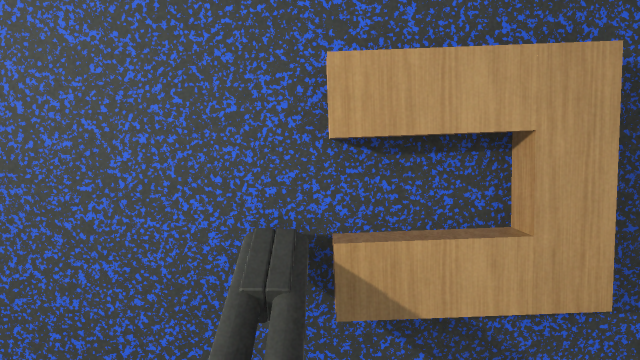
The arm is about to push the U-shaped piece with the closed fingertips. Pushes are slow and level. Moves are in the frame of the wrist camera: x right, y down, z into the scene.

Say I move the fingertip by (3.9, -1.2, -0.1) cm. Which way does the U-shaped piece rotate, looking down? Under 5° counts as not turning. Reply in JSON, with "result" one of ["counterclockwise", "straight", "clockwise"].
{"result": "straight"}
